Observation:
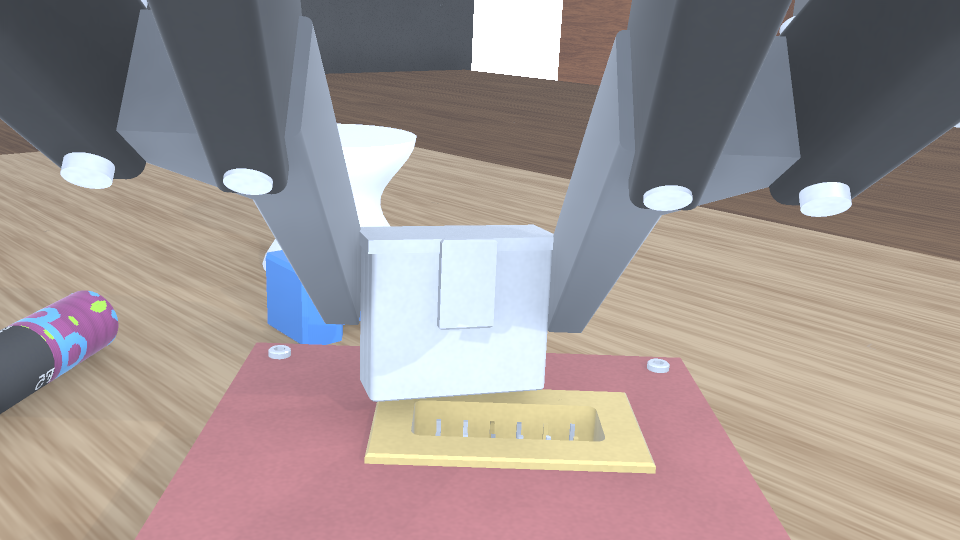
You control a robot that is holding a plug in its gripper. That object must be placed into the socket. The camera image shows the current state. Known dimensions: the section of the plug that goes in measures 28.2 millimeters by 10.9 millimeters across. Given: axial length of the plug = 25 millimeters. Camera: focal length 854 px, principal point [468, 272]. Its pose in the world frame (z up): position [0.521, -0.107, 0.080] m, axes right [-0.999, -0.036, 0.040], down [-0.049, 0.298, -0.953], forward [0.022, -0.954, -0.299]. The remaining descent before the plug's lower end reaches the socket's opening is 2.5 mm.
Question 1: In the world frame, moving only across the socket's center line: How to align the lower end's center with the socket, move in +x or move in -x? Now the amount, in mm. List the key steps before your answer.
Move right ≈ 9.0 mm, along [-1.00, 0.00, 0.00]
Move away from the camera ≈ -6.6 mm, along [0.00, -1.00, 0.00]
x: 9.0 × -1.0 + -6.6 × 0.0 = -9.0 mm
So: -x, 9.0 mm
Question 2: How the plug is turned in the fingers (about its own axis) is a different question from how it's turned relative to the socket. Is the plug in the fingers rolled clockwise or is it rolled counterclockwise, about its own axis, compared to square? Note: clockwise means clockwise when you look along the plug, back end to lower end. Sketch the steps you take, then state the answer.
Across its lower end, its midline runs from [364, 390] to [533, 378]
Square in the fingers, that would run from [363, 381] to [539, 387]
So it's rolled about 16° counterclockwise
So: Counterclockwise
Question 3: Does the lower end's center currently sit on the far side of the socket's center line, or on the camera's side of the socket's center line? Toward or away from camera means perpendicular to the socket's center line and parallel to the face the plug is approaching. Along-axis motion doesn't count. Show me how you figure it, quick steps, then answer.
Lower end at [451, 384], socket at [507, 420]
Gap along the axis ≈ 2.5 mm
Pushed straight in, it lands at [451, 398]
Its miss has a component of 18.8 px away from the camera
Scale that way ≈ 2.86 px/mm
Offset = 18.8 / 2.86 = 6.6 mm
So: Far side
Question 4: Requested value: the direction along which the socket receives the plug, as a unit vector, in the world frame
[0.00, 0.00, -1.00]
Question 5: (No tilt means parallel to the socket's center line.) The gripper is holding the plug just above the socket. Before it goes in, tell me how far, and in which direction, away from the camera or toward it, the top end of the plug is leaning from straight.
5 degrees, away from the camera
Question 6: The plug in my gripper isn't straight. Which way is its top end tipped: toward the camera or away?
Away from the camera.
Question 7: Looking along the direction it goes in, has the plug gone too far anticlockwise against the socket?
Yes
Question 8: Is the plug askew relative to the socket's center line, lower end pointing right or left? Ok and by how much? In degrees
0°
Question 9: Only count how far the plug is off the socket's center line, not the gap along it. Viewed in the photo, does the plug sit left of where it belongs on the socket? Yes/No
Yes
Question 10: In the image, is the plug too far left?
Yes
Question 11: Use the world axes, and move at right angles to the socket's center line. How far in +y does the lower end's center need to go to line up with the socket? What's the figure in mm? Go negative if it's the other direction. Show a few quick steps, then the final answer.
Move right ≈ 9.0 mm, along [-1.00, 0.00, 0.00]
Move away from the camera ≈ -6.6 mm, along [0.00, -1.00, 0.00]
y: 9.0 × 0.0 + -6.6 × -1.0 = 6.6 mm
So: 6.6
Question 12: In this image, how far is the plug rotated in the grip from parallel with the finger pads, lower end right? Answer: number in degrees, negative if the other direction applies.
0
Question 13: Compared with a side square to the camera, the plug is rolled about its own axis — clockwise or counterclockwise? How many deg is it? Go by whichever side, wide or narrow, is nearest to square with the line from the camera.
Counterclockwise, 16°
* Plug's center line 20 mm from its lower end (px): [456, 262]
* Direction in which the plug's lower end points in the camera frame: [-0.04, 0.98, 0.22]
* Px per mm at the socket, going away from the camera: 3.0
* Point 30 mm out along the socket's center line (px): [518, 231]
